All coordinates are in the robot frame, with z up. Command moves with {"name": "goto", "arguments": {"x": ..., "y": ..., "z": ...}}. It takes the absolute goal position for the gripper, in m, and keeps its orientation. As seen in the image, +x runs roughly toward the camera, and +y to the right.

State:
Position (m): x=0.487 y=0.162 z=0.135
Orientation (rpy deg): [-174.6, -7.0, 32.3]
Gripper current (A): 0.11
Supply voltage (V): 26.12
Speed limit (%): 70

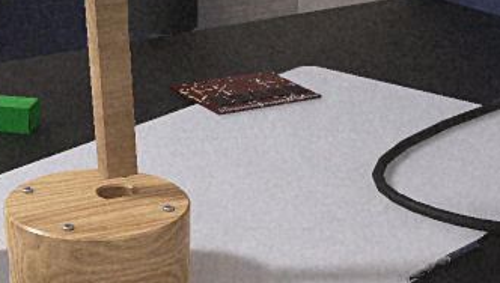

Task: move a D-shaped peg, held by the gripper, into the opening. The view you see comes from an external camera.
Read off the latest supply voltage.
26.12 V
